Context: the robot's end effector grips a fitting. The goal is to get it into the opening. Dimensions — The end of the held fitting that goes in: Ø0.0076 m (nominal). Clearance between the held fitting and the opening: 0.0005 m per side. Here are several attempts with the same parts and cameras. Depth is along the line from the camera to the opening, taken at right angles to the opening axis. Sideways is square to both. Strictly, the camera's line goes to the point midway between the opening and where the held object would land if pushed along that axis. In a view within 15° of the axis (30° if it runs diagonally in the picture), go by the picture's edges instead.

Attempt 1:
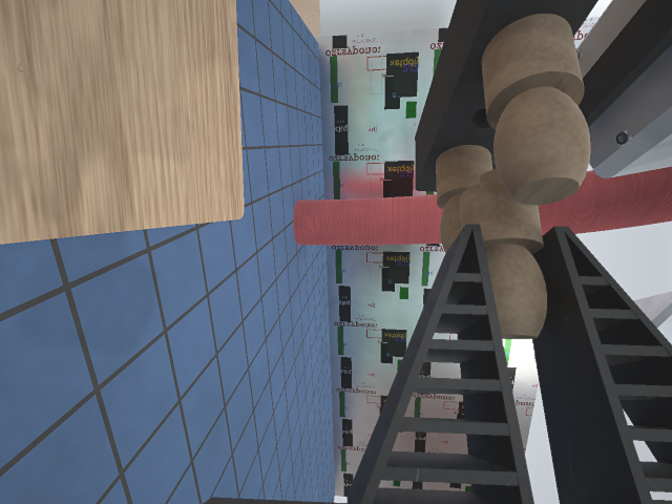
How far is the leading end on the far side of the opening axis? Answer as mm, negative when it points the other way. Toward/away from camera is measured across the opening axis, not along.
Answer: 0

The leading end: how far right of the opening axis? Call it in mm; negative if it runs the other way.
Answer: 0

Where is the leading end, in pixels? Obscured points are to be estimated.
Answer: (493, 176)

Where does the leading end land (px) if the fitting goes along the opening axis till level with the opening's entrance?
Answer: (488, 118)

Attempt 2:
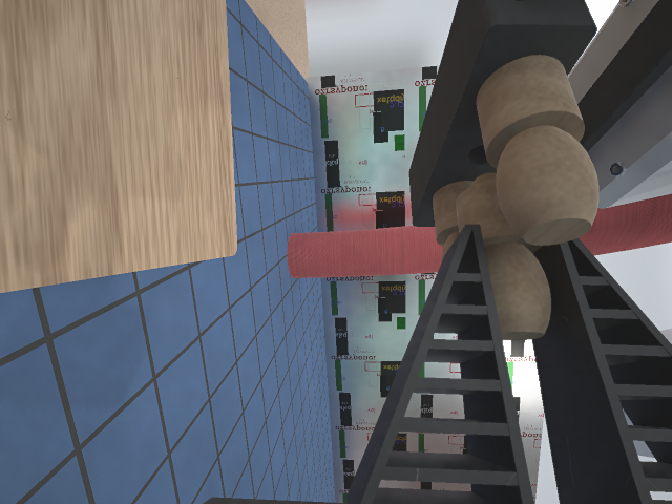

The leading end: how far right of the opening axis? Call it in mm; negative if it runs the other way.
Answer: 0

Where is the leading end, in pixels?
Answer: (487, 180)

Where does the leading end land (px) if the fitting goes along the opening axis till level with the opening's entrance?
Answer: (483, 154)

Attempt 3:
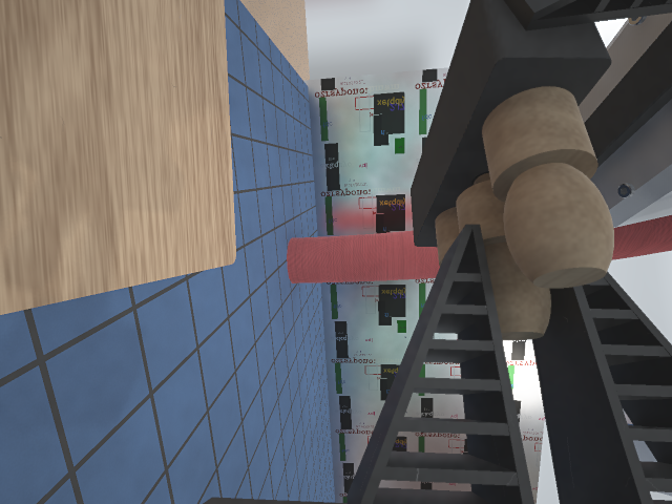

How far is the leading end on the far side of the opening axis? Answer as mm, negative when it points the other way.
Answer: 0

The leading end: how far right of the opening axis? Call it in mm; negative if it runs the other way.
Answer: 0

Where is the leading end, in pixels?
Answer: (488, 180)

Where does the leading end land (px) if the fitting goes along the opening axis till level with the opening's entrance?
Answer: (488, 180)

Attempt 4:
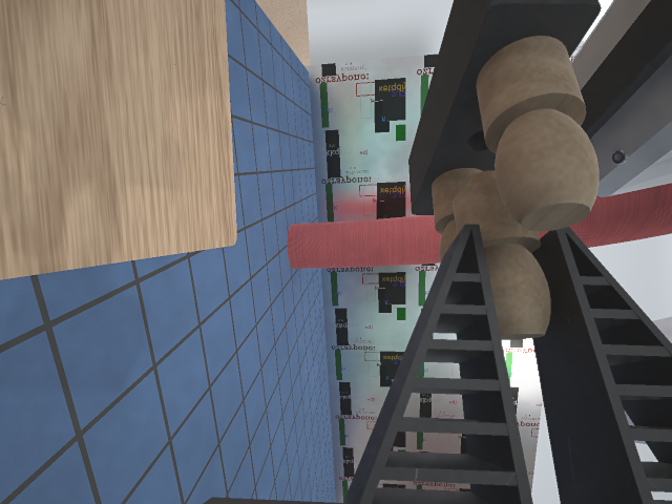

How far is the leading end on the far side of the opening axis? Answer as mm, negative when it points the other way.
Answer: +1

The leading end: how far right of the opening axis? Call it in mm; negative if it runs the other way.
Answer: -1

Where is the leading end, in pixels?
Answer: (484, 178)

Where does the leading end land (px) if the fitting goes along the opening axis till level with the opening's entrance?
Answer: (478, 144)

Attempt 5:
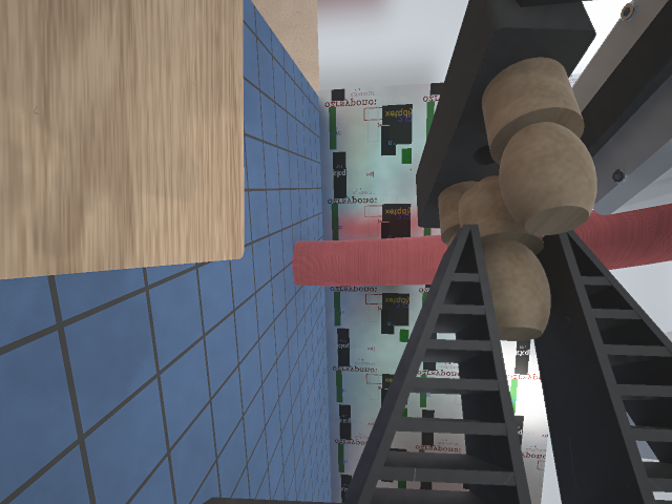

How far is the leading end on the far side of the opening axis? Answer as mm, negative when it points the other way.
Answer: -2

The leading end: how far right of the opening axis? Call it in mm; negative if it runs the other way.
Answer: 0

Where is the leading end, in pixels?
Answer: (491, 184)

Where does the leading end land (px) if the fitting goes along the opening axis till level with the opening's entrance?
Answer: (485, 151)

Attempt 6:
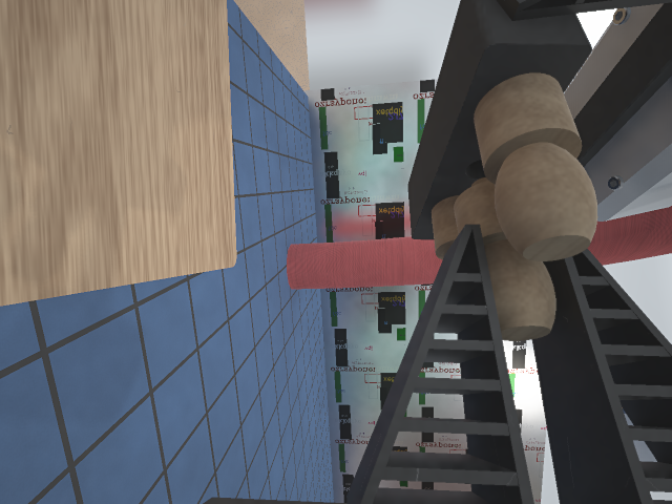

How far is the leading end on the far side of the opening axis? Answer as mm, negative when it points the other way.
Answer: 0

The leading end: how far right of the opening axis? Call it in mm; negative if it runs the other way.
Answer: 0

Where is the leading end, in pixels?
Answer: (484, 186)

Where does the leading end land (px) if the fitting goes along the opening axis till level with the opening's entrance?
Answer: (481, 169)

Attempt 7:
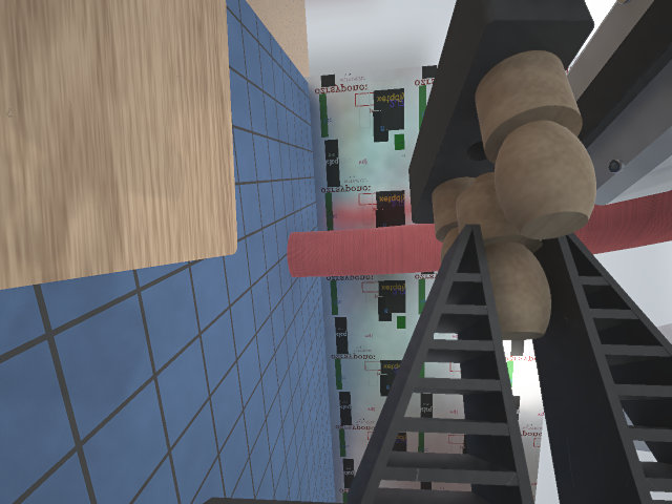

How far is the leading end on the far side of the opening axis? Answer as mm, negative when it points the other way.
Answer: 0

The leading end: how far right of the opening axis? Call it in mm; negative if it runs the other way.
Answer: 0

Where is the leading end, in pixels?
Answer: (487, 180)

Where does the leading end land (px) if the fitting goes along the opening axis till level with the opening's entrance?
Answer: (482, 150)

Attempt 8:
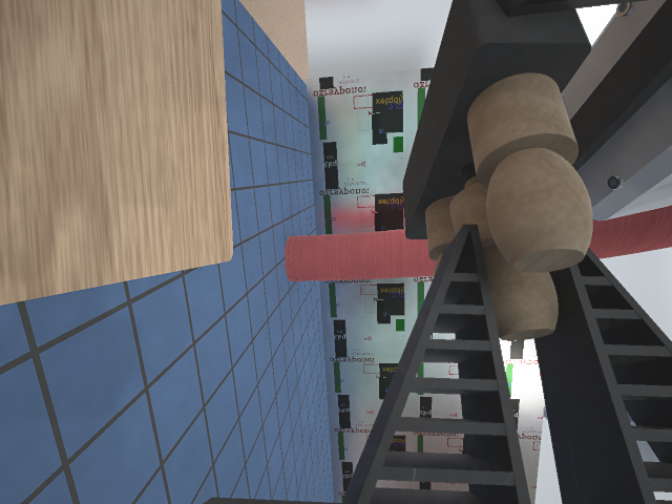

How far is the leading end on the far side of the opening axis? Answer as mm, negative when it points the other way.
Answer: +2

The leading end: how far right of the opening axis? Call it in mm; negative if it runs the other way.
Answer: 0

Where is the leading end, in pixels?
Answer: (478, 183)

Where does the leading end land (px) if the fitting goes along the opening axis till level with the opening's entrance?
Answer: (476, 174)
